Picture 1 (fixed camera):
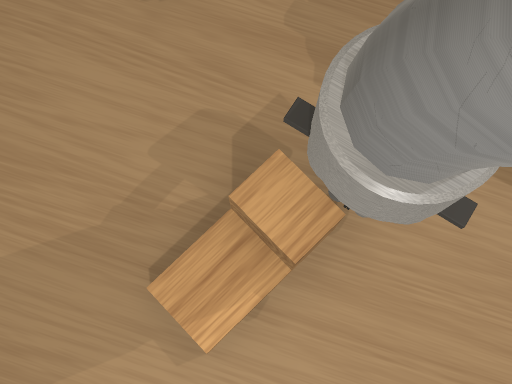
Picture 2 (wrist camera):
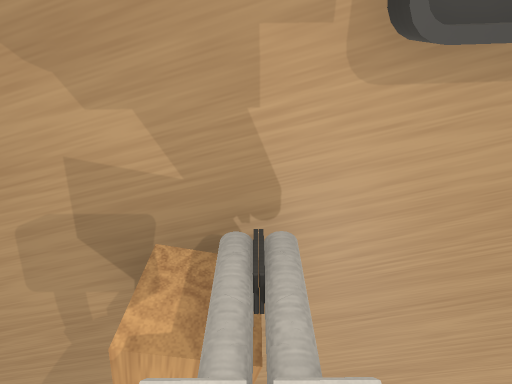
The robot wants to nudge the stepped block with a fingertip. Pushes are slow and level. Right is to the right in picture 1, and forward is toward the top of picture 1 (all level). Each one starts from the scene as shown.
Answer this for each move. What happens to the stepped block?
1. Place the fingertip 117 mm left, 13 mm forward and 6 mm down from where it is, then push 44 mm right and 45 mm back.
It slides, and turns counterclockwise by about 30° (seen from above).
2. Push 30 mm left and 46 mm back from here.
It slides, and turns clockwise by about 30° (seen from above).
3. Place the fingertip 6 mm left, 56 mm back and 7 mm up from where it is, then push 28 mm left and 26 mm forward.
It slides, and turns counterclockwise by about 15° (seen from above).
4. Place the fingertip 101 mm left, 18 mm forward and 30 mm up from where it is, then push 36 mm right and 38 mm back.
It slides along with almost no turn.
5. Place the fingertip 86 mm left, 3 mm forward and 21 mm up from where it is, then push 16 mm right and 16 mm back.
It slides along with almost no turn.
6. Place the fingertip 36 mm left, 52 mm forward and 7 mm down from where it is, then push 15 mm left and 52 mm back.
It slides along with almost no turn.
